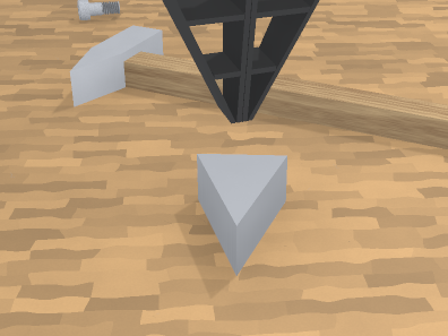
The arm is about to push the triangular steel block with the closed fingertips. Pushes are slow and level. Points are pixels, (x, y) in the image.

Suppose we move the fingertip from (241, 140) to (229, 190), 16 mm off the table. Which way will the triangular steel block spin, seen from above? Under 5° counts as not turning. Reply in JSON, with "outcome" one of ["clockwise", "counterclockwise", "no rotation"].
{"outcome": "counterclockwise"}
